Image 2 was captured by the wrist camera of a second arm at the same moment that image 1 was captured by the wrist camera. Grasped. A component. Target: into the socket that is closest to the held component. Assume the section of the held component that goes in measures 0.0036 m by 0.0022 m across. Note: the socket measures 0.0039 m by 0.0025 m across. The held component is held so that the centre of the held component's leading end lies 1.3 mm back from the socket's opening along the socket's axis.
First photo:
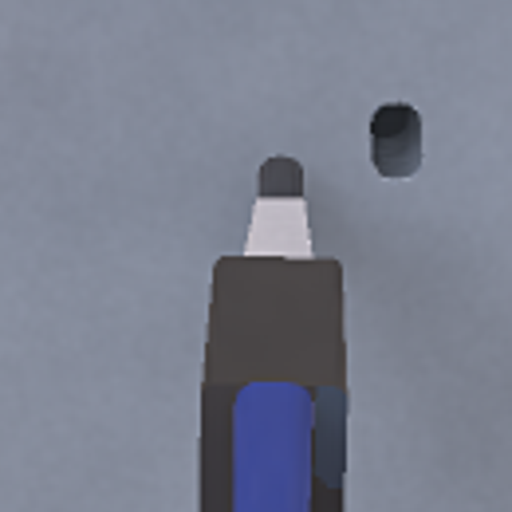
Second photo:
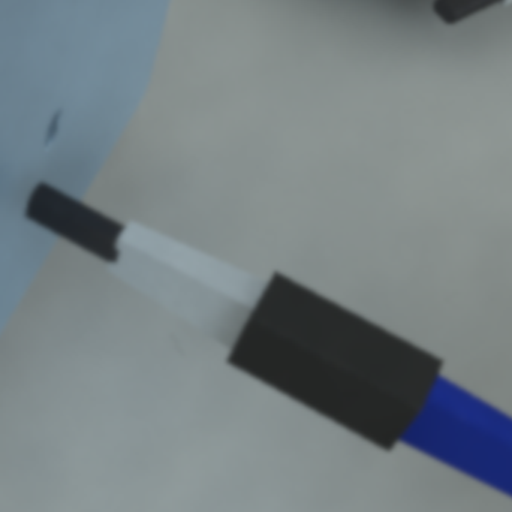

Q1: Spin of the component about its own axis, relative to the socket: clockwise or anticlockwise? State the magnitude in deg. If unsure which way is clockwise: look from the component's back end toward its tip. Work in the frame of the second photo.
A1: Clockwise, 5°
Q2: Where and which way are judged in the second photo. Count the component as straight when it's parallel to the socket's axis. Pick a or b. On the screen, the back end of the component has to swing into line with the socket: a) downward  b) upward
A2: b
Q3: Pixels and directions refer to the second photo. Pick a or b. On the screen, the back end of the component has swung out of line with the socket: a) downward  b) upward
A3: a
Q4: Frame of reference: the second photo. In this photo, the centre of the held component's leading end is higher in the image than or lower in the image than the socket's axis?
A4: Lower
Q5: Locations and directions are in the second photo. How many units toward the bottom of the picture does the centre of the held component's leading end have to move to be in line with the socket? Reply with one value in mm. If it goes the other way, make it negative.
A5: -5.8
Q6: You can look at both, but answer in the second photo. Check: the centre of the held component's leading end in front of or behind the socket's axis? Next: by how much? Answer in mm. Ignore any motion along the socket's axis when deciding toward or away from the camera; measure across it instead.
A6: In front, 2.1 mm
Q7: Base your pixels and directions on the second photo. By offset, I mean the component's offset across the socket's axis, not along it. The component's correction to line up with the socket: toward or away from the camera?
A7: Away
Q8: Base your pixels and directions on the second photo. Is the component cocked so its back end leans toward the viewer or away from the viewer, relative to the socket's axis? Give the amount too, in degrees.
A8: Toward, 1°
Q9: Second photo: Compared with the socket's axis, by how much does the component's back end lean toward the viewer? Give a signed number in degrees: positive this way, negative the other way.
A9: 1
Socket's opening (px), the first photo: [396, 142]
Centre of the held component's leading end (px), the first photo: [280, 190]
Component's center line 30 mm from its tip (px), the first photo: [273, 433]
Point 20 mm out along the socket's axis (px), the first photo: [437, 268]
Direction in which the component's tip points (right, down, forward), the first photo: [0.01, -0.40, 0.92]
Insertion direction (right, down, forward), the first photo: [-0.04, -0.37, 0.93]
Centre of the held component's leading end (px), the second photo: [32, 198]
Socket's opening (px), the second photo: [52, 129]
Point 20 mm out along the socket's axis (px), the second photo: [278, 232]
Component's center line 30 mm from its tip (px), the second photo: [373, 383]
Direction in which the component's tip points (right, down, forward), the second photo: [-0.85, -0.47, 0.22]
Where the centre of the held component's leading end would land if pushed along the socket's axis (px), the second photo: [18, 192]
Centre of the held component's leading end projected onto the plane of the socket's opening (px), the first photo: [279, 182]
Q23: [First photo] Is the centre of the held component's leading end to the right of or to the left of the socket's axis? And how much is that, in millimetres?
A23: Left, 6.1 mm
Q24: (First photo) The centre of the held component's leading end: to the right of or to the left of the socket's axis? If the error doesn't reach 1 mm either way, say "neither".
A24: Left
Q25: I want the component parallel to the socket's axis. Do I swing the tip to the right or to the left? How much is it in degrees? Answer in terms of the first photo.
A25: Left, 3°
